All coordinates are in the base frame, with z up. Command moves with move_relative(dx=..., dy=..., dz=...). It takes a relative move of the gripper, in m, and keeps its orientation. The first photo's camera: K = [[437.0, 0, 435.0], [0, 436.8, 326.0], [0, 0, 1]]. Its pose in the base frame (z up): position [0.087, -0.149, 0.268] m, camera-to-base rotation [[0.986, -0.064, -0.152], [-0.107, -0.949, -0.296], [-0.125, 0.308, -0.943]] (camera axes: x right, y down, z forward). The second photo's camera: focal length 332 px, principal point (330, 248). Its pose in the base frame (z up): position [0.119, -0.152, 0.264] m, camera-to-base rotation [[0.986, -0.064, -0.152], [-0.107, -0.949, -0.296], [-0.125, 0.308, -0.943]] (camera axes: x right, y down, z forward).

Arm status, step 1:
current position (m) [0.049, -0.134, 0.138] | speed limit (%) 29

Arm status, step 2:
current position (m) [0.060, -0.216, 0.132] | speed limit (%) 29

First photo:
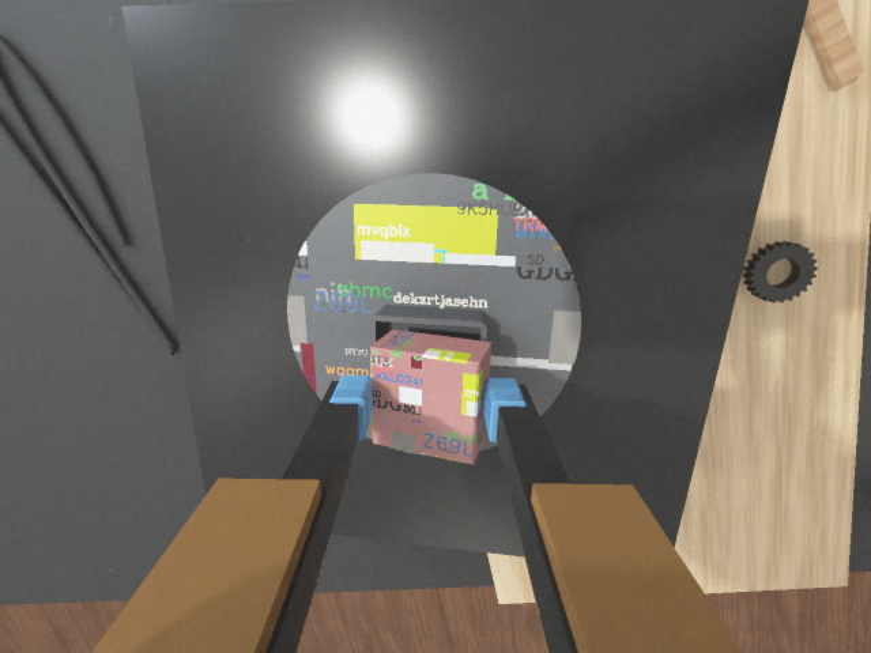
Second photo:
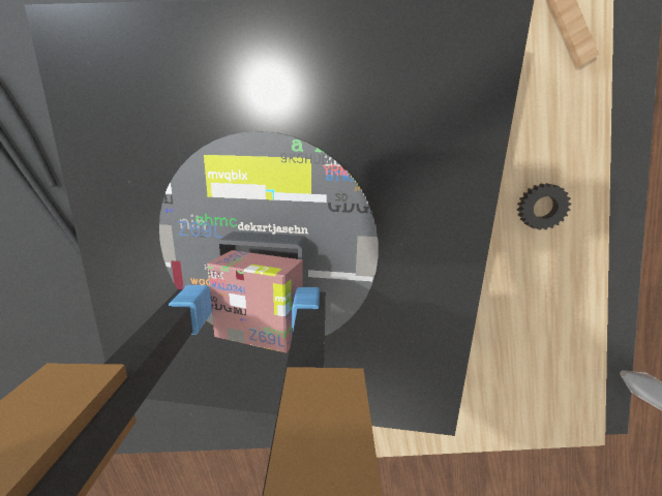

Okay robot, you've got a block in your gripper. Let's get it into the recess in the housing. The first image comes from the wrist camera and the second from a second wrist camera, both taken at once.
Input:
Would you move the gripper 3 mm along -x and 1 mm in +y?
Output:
move_relative(dx=-0.003, dy=0.001, dz=0.000)
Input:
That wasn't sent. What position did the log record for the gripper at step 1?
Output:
[0.049, -0.134, 0.138]
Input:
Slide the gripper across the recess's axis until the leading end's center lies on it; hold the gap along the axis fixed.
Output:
move_relative(dx=-0.005, dy=0.002, dz=0.000)
